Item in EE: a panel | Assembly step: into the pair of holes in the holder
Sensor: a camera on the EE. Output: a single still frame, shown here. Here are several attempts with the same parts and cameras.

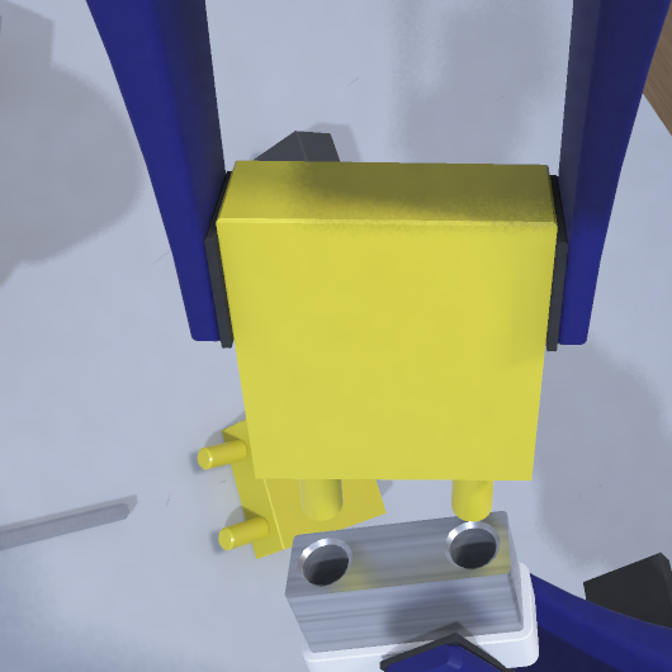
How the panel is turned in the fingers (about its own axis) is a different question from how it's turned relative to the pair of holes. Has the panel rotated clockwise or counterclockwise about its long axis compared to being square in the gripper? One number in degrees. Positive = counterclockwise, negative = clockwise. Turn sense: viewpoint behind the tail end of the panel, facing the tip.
0
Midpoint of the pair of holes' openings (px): (397, 553)

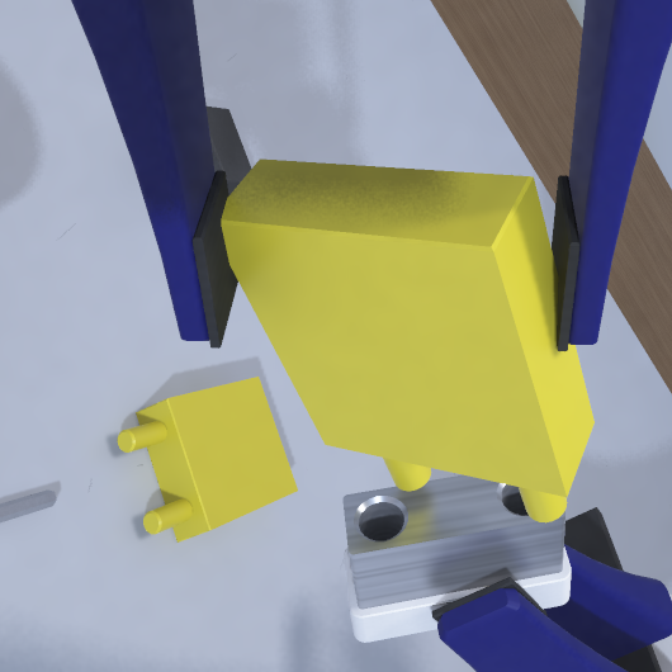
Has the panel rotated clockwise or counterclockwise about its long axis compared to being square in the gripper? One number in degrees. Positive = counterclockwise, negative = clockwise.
-24
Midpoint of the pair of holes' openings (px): (452, 505)

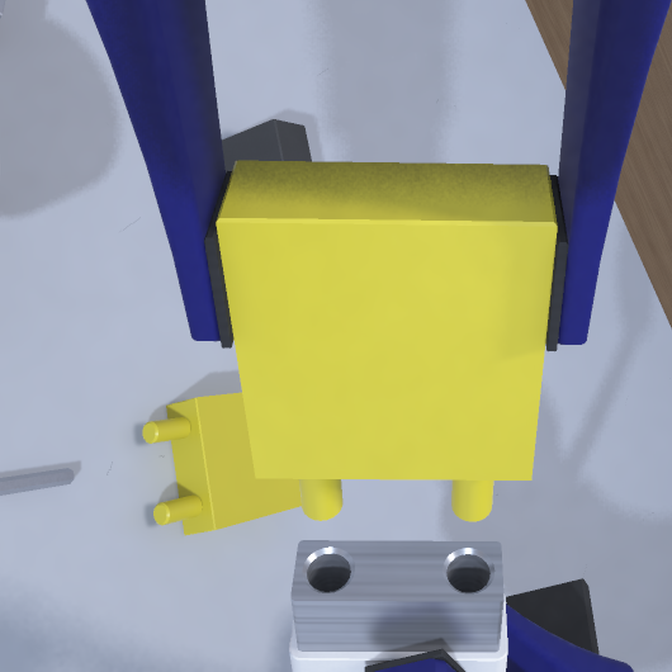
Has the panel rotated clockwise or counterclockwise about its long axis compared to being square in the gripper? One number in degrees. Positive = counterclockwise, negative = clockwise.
0
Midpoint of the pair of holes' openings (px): (398, 570)

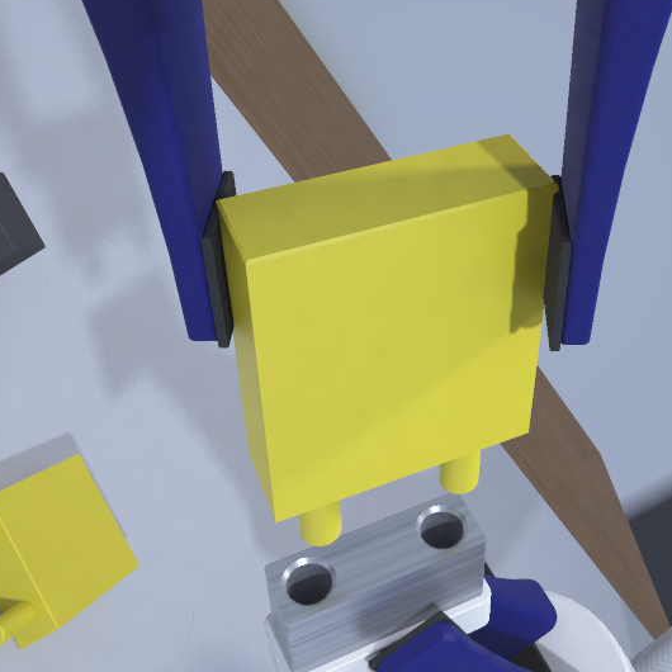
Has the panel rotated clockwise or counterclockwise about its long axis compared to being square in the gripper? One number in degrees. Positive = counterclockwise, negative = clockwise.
25
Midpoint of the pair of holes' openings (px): (377, 553)

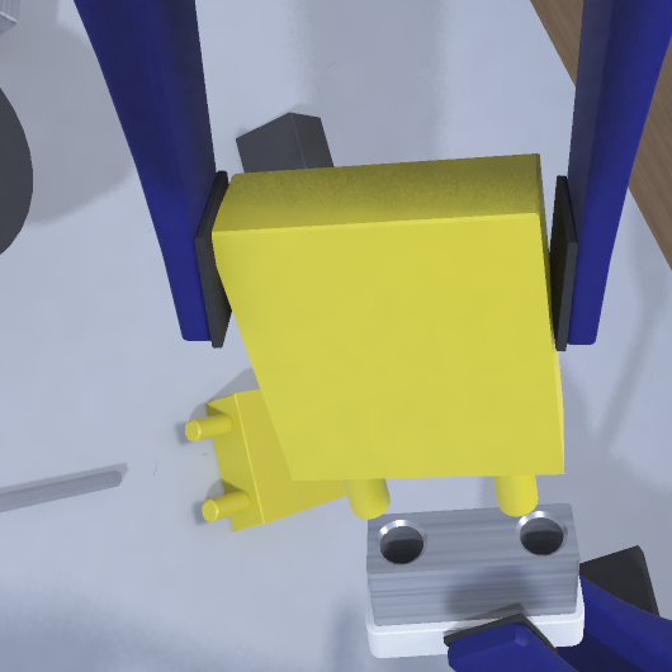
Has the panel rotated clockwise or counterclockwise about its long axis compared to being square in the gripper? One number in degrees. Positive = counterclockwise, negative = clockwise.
-4
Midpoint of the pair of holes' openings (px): (471, 537)

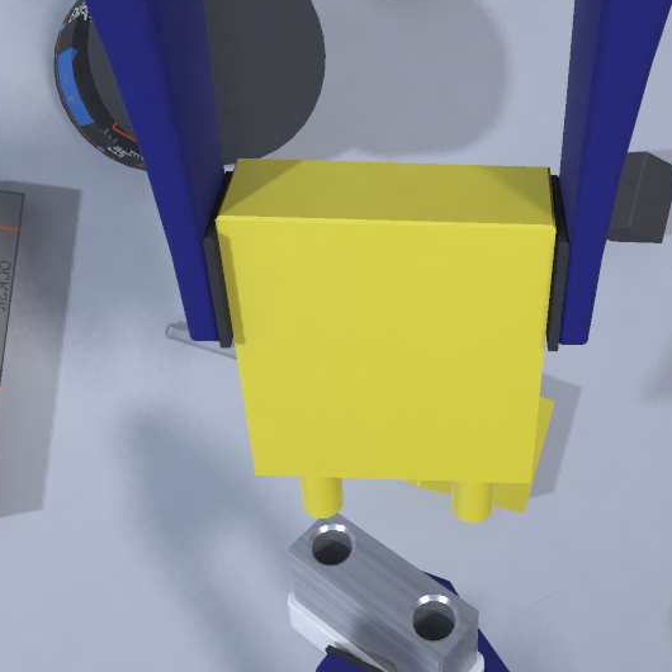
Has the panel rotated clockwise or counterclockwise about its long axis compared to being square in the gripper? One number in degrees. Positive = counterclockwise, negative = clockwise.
-2
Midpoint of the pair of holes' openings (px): (381, 580)

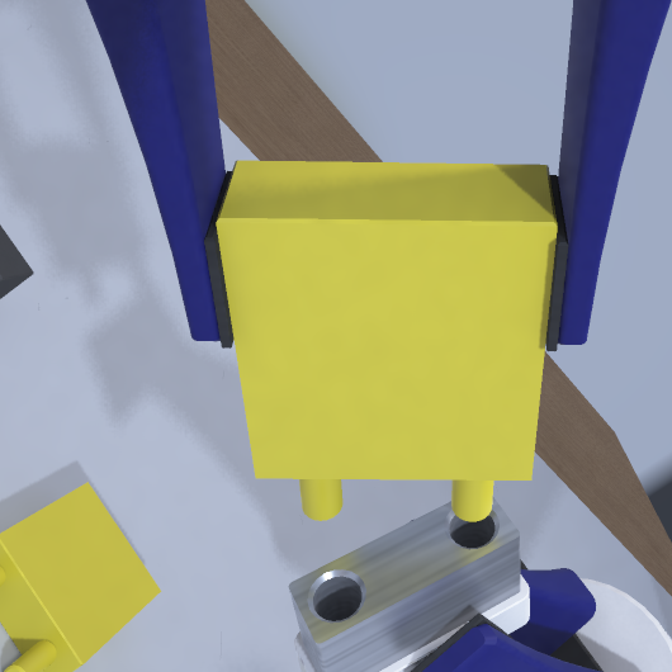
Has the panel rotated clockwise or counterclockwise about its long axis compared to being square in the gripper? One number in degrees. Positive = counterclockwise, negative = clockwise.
0
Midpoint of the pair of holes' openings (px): (406, 559)
